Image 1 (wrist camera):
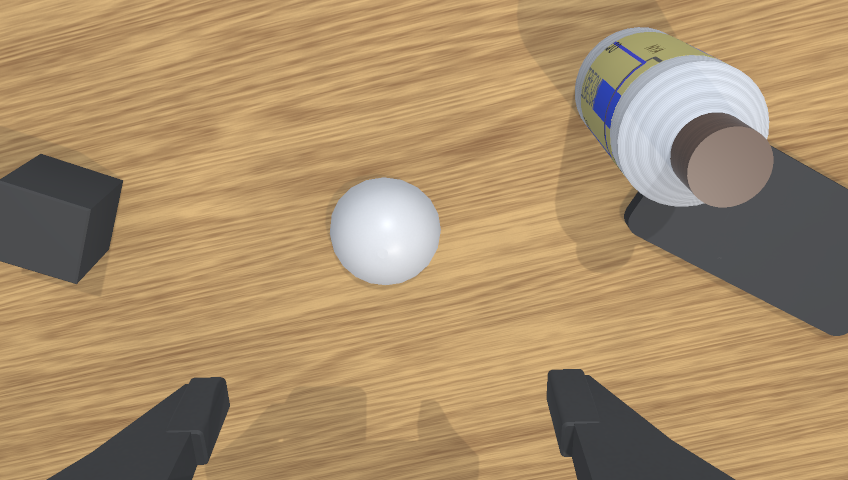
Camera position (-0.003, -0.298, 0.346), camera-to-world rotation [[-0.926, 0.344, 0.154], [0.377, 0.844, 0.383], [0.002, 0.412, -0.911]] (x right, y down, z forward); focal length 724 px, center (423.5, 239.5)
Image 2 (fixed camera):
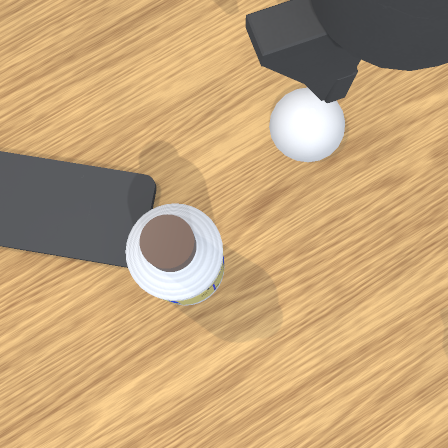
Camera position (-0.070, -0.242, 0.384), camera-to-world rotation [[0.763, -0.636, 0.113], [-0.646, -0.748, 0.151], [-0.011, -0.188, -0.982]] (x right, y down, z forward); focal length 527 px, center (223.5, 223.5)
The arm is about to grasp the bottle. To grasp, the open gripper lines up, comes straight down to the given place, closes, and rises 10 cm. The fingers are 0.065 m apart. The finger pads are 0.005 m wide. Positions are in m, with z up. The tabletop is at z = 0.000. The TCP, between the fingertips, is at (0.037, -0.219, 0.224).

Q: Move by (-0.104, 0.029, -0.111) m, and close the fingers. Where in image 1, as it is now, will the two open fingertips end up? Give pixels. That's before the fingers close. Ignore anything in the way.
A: (623, 162) and (817, 157)

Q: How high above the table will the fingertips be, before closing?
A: 0.113 m

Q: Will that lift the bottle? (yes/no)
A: yes
